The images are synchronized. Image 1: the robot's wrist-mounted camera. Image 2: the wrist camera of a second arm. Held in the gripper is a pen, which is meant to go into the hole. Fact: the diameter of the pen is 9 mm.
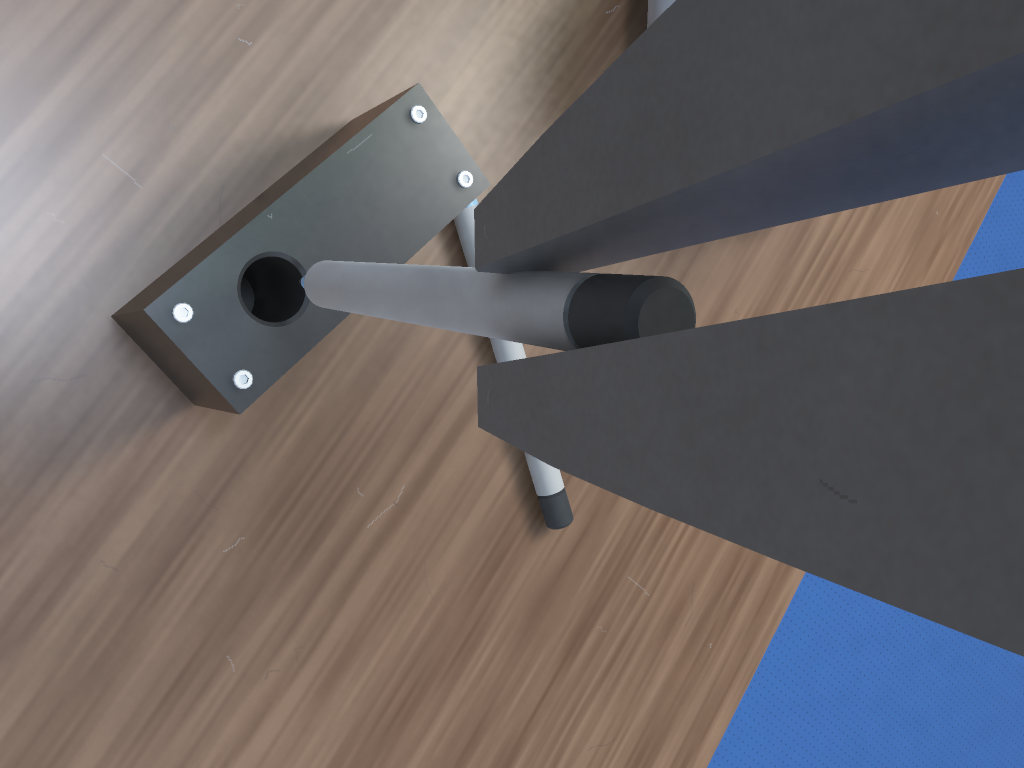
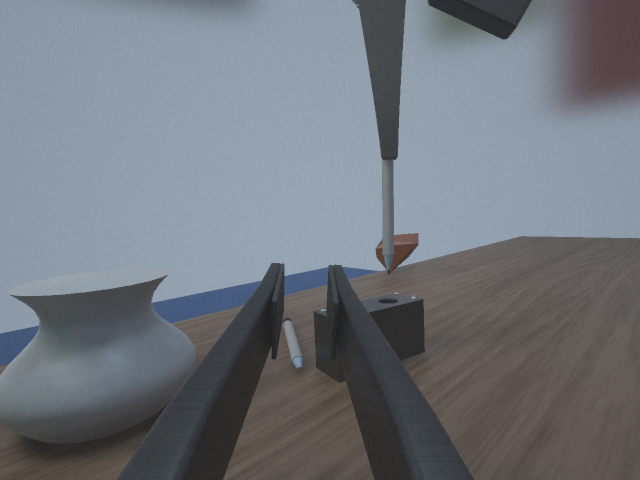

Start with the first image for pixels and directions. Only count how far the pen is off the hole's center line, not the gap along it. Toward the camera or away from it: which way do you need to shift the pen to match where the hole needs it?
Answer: Away

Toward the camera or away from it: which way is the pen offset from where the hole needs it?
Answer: Toward

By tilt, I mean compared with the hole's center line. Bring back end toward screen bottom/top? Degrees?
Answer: Toward screen top, 5.1°

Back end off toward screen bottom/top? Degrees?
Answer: Toward screen bottom, 5.1°

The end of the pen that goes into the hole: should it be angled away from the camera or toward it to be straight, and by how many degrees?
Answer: Toward the camera, 2.6°

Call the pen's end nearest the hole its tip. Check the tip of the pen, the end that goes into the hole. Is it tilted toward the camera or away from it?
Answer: Away from it

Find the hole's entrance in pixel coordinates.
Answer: (274, 289)

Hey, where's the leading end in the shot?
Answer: (301, 281)

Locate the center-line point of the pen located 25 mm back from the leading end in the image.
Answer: (342, 286)

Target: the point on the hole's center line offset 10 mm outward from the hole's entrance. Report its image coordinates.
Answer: (289, 286)

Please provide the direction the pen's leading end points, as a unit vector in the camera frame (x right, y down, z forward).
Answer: [-0.49, -0.13, 0.86]

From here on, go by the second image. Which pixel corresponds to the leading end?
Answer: (388, 274)

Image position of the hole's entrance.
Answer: (388, 300)

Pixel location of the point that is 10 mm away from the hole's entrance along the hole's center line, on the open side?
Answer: (387, 288)

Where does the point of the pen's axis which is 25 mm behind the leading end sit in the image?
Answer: (388, 243)

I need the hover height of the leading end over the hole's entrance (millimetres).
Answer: 20.9

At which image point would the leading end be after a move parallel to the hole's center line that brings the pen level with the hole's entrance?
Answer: (389, 300)

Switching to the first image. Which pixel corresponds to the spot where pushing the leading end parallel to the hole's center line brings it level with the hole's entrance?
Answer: (270, 287)

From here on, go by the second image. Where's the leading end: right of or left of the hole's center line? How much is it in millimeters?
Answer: 1.0 mm right

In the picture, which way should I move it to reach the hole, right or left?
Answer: left
